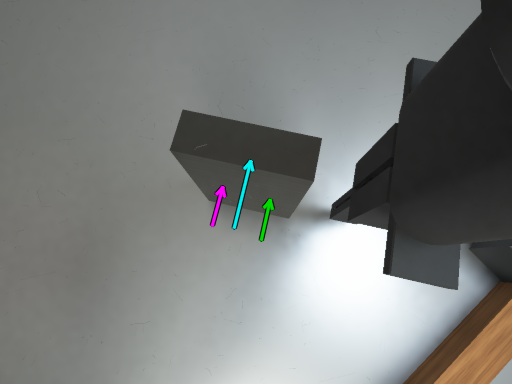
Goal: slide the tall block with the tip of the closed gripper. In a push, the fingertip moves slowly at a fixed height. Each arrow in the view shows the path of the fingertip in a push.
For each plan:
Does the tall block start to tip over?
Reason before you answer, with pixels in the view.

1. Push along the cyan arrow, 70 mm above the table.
Center of mass: (249, 178)
Path: (234, 227) to (250, 161)
The push is 70 mm up, and the edge of the base is 10 mm past the center of mass.
Tipping takes table friction over about 0.1, and most tables have more.
Answer: Yes
